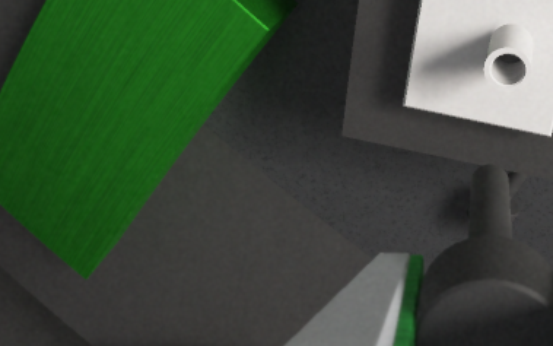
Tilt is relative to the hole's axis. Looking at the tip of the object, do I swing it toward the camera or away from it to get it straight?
Toward
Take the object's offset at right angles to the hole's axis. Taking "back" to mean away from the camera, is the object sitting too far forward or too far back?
too far forward
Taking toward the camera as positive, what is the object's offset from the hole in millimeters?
1.6 mm
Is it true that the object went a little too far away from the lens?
No
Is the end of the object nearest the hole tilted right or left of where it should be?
left
